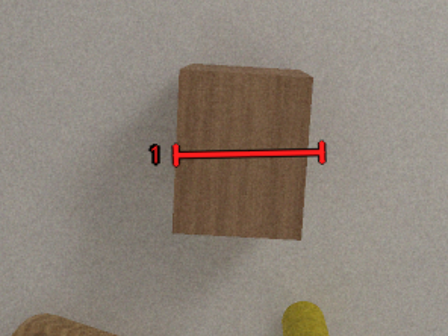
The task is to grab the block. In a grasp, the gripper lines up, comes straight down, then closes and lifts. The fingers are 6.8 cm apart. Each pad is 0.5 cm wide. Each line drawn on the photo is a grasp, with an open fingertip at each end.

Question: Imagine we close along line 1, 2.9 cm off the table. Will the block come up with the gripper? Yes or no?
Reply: Yes
